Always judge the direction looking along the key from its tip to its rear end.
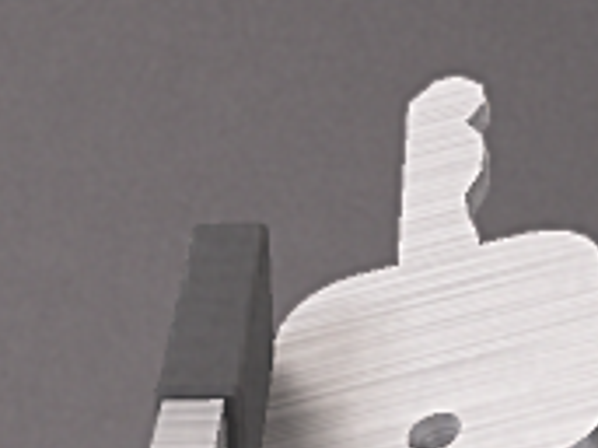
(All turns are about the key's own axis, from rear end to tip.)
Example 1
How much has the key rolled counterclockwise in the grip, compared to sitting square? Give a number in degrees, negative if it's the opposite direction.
-16
